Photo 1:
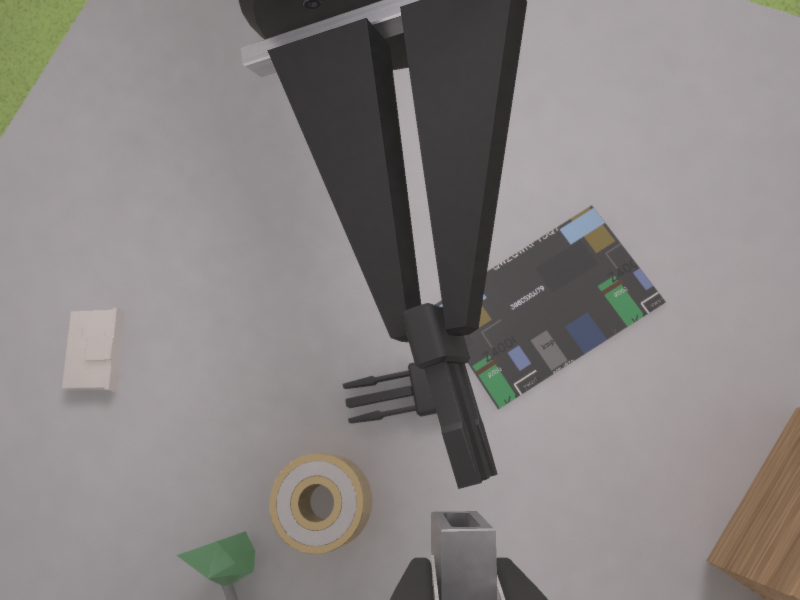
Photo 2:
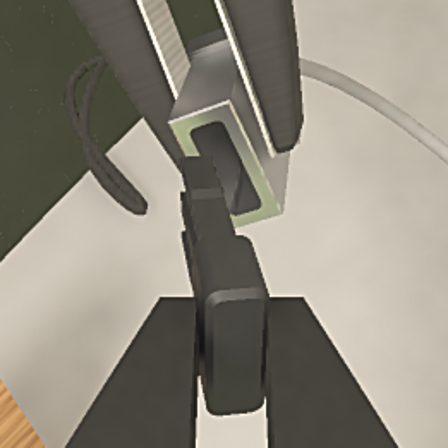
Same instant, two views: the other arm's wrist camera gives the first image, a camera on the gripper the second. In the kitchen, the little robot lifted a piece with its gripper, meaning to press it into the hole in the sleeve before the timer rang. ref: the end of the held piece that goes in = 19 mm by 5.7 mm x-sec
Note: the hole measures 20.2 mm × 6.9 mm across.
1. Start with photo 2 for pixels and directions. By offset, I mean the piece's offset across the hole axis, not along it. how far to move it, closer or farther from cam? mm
closer, 2.0 mm
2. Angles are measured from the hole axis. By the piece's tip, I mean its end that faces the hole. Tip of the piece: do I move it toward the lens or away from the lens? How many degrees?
Toward the lens, 5°
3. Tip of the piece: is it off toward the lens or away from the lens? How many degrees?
Away from the lens, 5°
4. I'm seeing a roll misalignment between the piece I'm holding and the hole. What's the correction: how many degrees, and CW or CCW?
24° CCW
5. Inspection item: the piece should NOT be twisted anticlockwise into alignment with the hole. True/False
False
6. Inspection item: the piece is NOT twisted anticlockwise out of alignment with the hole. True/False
True
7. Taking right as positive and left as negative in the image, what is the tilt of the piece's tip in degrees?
-15°
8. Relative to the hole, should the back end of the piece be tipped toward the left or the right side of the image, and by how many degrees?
Toward the left side, 15 degrees
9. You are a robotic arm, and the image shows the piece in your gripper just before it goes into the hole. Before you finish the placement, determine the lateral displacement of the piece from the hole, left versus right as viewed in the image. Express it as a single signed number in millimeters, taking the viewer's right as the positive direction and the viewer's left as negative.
-4.1 mm
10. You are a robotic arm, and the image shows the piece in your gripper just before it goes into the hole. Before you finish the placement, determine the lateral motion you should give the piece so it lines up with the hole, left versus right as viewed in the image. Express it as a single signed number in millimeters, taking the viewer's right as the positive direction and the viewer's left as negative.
+4.1 mm
